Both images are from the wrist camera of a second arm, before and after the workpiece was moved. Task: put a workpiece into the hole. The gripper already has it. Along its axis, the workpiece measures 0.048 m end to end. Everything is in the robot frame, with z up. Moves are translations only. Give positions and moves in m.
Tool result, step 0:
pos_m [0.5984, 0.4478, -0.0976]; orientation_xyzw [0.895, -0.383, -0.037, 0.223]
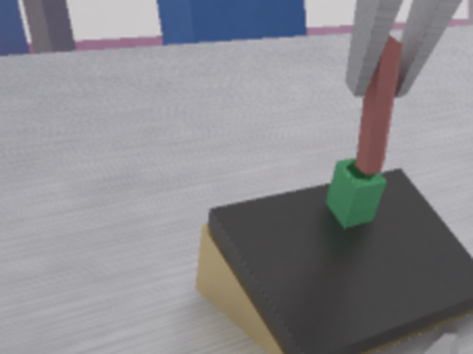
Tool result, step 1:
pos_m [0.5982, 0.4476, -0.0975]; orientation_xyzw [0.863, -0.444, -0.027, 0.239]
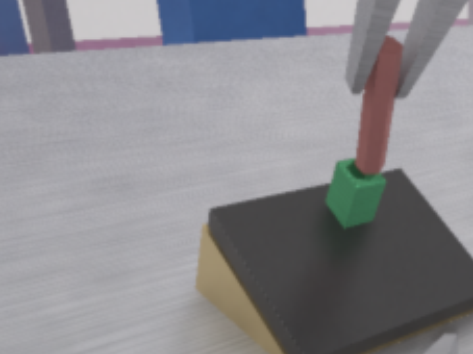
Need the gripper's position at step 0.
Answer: [0.5984, 0.4478, -0.0976]
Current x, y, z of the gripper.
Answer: [0.5982, 0.4476, -0.0975]
